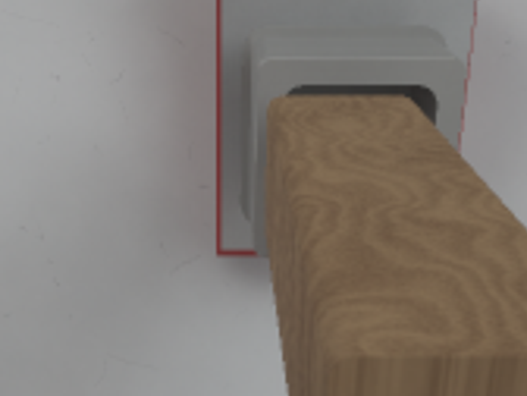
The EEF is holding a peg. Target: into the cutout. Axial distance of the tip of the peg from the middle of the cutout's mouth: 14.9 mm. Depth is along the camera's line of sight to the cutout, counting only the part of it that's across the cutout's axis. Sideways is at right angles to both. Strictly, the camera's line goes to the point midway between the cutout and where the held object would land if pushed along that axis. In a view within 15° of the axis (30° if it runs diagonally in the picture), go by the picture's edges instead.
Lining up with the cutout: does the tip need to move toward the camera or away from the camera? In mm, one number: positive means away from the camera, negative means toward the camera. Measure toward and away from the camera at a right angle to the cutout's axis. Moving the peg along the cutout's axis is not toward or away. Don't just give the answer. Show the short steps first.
Tip at x=337, y=169, cutout at x=355, y=162
Gap along the axis ≈ 14.9 mm
Pushed straight in, it lands at x=329, y=150
Its miss has a component of 23.5 px toward the camera
Scale that way ≈ 4.72 px/mm
Offset = 23.5 / 4.72 = 5.0 mm
So: 5.0
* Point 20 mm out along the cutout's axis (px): x=369, y=191
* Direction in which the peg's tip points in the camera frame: [0.00, -0.46, 0.89]
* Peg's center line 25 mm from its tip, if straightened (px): x=354, y=210
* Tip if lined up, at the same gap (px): x=365, y=183
